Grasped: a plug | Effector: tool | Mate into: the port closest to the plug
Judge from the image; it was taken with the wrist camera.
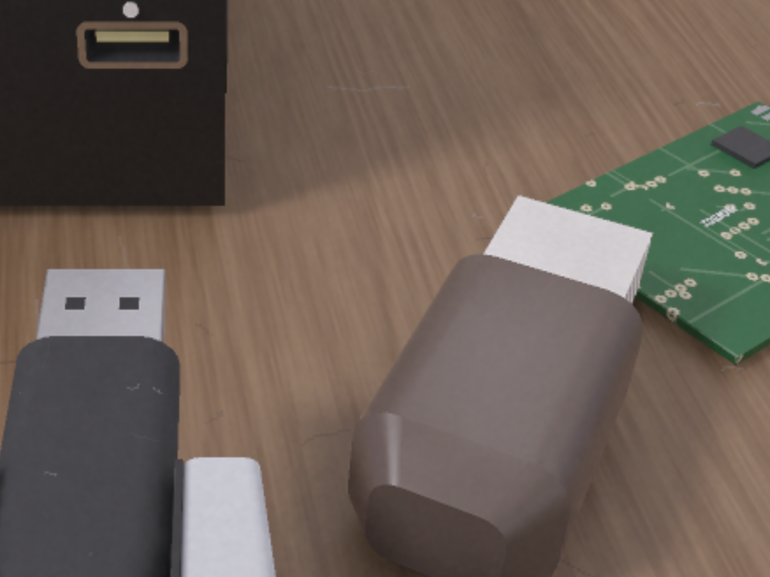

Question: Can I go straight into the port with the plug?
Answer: Yes. It's lined up and straight, so guide it straight in.

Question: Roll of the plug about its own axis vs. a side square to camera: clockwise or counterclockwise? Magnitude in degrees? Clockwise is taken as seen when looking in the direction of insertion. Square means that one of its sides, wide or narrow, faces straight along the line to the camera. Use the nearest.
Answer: counterclockwise, 8 degrees
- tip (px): (107, 284)
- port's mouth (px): (132, 45)
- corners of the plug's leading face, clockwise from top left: (46, 267), (165, 267), (166, 301), (50, 301)
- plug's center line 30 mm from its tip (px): (83, 510)
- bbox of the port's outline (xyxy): [84, 28, 180, 62]
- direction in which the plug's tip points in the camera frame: [0.00, -0.63, 0.78]
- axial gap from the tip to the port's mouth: 49.9 mm
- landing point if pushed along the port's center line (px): (132, 44)
